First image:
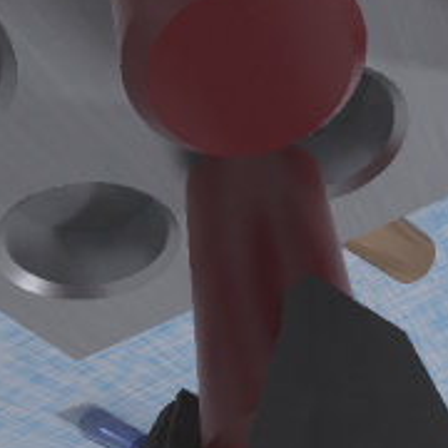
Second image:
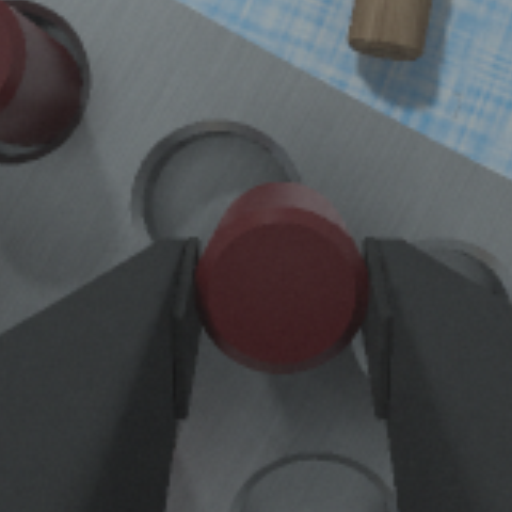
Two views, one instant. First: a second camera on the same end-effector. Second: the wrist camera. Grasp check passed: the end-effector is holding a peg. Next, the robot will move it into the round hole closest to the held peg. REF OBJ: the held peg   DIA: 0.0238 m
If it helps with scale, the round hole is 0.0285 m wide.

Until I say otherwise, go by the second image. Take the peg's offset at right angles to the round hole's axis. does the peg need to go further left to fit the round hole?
yes
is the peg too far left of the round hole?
no
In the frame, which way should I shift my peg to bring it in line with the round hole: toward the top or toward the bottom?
top
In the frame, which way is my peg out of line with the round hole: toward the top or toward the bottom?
bottom
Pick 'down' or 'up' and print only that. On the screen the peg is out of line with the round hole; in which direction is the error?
down
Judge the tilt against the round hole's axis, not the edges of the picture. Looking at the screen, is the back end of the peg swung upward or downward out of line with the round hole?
downward
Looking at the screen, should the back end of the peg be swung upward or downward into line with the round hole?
upward
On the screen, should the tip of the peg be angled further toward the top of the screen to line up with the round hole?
No
